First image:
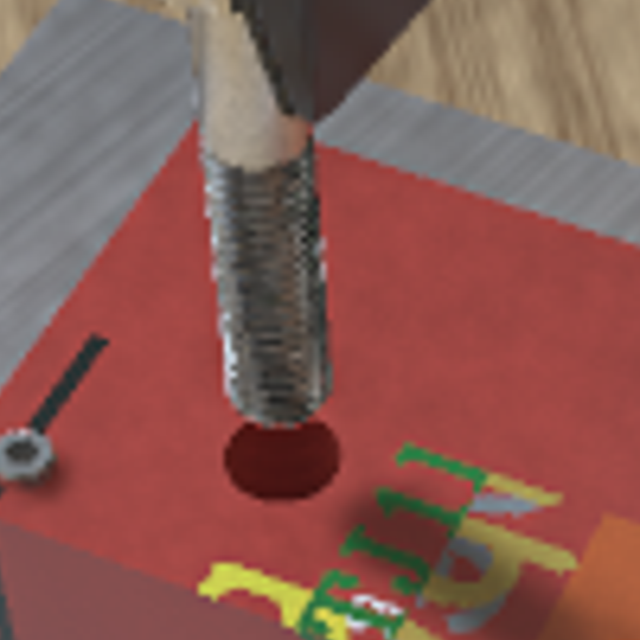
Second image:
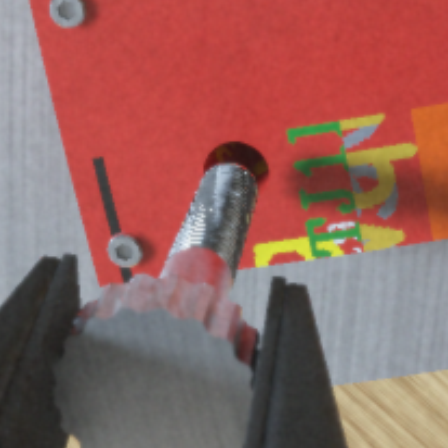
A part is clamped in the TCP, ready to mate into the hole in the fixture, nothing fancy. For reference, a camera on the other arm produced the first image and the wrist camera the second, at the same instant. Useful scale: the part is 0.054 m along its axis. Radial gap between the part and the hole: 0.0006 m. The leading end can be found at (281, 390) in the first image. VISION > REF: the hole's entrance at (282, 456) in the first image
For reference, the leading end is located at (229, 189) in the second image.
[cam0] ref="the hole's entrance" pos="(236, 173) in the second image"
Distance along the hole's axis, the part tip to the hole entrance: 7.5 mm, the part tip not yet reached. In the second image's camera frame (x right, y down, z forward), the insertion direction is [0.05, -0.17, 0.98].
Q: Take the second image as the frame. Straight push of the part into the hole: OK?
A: Yes. It's lined up and straight, so push it straight in.
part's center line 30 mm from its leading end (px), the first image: (254, 101)
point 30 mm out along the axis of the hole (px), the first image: (257, 183)
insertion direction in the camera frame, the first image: [0.00, 0.61, 0.80]
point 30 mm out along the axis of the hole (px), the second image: (203, 263)
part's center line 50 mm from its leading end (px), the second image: (160, 381)
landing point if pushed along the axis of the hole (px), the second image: (236, 170)
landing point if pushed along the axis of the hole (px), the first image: (286, 453)
